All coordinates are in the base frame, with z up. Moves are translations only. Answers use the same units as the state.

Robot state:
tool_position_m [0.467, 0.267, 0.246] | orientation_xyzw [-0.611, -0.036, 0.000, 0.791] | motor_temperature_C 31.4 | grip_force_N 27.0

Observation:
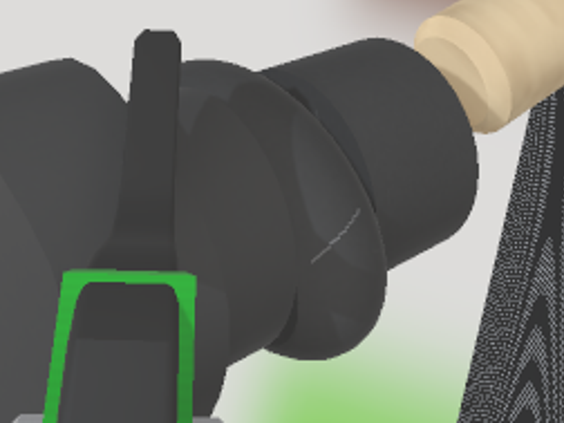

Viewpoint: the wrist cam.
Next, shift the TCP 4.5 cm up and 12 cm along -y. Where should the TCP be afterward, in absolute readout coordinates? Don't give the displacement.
[0.467, 0.147, 0.291]
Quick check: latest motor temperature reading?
31.4 C
